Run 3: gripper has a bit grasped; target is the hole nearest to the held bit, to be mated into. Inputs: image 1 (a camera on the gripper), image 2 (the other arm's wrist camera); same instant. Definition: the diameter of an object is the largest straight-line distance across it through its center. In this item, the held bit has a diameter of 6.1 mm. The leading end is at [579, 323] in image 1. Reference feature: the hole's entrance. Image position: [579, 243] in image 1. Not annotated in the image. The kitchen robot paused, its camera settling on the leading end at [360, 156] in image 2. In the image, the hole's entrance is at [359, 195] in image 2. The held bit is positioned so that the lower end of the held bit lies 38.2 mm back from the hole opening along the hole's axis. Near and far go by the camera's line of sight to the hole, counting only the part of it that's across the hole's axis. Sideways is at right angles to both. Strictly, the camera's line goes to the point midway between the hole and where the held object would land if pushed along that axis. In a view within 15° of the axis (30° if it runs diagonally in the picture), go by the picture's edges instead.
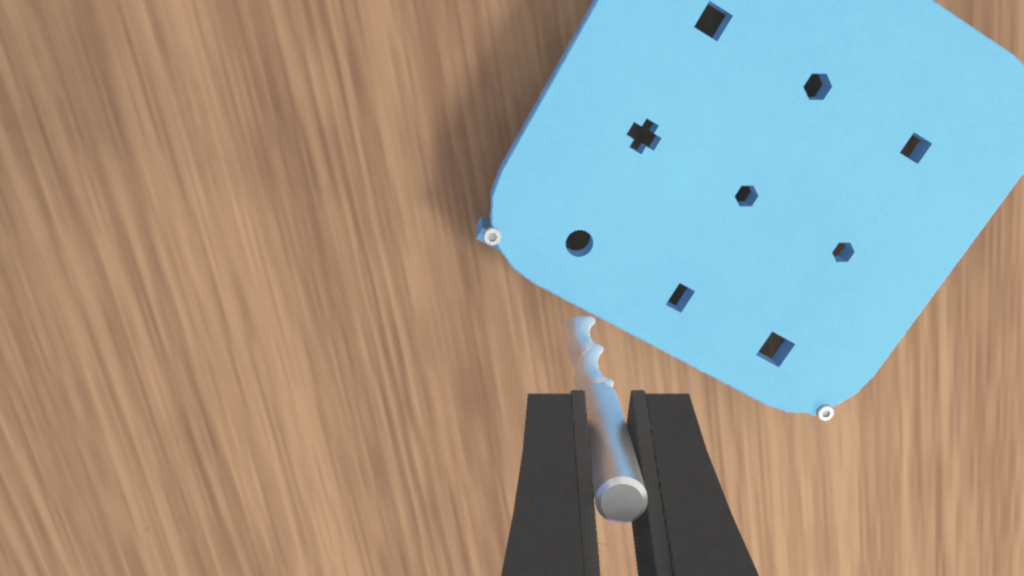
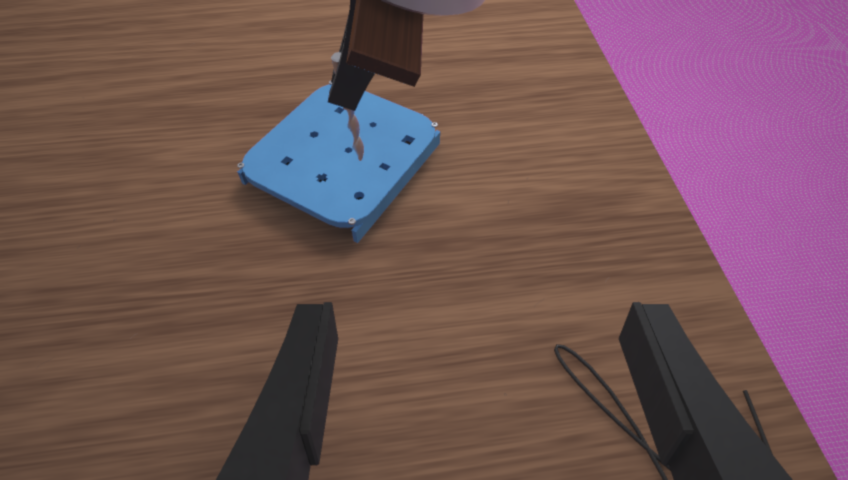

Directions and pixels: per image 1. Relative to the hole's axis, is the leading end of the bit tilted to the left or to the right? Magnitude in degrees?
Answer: Right, 2 degrees
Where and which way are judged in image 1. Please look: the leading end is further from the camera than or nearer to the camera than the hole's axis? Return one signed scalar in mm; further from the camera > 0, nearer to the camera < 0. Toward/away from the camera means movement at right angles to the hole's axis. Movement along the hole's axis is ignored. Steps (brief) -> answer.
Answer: Image 1: leading end at [579, 323], hole at [579, 243]
Image 2: leading end at [360, 156], hole at [359, 195]
Let g be the gap along the axis, d the offset away from image 1's camera, and s the offset to the right in image 1
s ≈ -6.5 mm
In image 1 it looks 13.5 mm out along the axis: 0.3 g + 0.95 d + 0.05 s = 13.5
In image 2 it looks 20.4 mm out along the axis: 0.65 g + 0.15 d + 0.74 s = 20.4
Solving: g = 38.2 mm, d = 2.5 mm
Final answer: 2.5
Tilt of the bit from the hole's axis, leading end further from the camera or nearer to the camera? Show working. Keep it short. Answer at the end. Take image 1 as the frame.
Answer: If it were straight, the bit would be seen about 22° from end-on
It's seen about 19° from end-on
Its rear end leans 22 - 19 = 3° nearer to the camera, so its leading end points further from the camera
Final answer: Further
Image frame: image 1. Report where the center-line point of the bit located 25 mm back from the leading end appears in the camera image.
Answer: [591, 373]
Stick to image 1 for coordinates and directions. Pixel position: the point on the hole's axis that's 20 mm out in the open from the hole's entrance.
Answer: [592, 269]
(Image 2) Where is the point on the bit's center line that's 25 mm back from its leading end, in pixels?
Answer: [352, 123]
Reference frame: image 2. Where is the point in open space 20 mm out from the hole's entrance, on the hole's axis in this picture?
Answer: [355, 172]
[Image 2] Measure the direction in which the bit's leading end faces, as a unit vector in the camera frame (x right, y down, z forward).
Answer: [0.04, 0.53, 0.85]
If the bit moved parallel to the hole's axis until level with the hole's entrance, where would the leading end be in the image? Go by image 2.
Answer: [366, 202]
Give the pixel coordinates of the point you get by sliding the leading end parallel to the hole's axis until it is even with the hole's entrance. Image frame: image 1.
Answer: [557, 264]
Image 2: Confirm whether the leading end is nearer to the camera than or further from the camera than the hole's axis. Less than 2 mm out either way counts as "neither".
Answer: Nearer
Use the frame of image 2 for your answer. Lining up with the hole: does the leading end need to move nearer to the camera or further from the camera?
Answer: Further
